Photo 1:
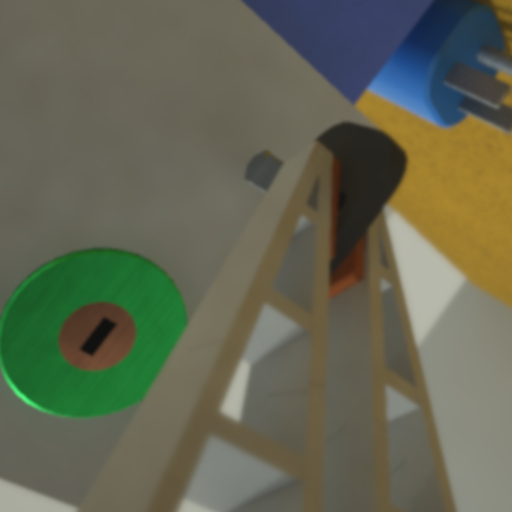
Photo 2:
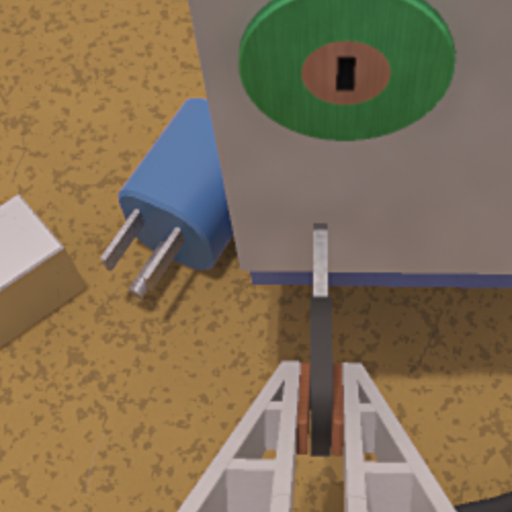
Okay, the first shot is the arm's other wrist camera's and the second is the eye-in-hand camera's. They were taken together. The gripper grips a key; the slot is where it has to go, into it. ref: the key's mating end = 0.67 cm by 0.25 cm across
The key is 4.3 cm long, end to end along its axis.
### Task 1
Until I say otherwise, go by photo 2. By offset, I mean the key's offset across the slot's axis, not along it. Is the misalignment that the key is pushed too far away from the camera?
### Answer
Yes

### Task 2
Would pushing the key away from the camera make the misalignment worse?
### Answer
Yes

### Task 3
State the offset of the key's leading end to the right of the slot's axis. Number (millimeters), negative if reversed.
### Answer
-4

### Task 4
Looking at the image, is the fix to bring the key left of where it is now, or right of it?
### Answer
The fix is to bring it right.

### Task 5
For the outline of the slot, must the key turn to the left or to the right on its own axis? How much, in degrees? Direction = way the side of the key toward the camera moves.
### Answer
left, 1°

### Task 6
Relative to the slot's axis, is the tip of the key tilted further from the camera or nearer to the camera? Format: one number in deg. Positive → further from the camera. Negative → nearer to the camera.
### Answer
0

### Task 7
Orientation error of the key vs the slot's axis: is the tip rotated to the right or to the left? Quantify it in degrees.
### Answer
left, 1°

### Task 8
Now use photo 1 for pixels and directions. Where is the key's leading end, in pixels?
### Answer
(255, 164)

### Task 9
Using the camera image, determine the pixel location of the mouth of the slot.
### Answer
(98, 336)

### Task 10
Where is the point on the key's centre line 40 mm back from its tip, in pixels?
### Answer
(350, 214)

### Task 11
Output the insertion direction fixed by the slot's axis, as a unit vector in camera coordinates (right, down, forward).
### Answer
[-0.48, -0.24, 0.84]

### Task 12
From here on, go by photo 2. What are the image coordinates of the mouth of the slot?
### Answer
(345, 74)

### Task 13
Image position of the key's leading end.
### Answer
(320, 226)

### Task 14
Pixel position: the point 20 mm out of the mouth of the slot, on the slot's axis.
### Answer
(345, 189)

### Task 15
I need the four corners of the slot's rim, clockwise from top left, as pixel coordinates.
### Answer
(336, 56), (356, 56), (354, 91), (336, 90)

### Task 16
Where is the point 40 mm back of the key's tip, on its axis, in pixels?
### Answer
(320, 427)

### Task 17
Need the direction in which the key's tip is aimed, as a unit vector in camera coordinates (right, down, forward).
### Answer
[0.01, -0.91, 0.42]

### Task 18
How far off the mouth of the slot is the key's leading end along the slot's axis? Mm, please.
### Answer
0 mm

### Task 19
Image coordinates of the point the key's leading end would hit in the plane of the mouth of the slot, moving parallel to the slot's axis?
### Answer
(320, 225)

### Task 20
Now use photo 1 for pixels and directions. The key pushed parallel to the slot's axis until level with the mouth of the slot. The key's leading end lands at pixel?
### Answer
(255, 164)

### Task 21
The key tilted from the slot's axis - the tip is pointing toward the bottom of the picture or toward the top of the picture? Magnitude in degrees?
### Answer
down, 1°
